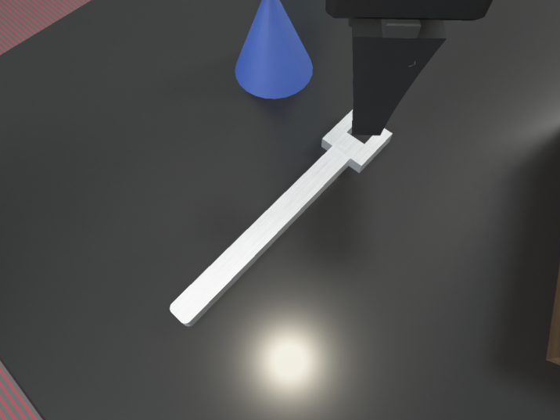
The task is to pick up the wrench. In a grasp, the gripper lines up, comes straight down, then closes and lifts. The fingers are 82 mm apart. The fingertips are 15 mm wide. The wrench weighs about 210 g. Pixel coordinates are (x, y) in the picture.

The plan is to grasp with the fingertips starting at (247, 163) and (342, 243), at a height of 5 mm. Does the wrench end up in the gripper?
Yes
